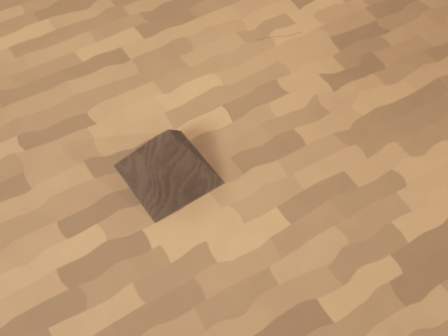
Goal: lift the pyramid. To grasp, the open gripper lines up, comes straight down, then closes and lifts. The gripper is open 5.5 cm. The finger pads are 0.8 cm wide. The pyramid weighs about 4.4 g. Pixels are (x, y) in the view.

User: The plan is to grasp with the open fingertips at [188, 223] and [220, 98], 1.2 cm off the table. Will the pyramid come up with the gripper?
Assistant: No
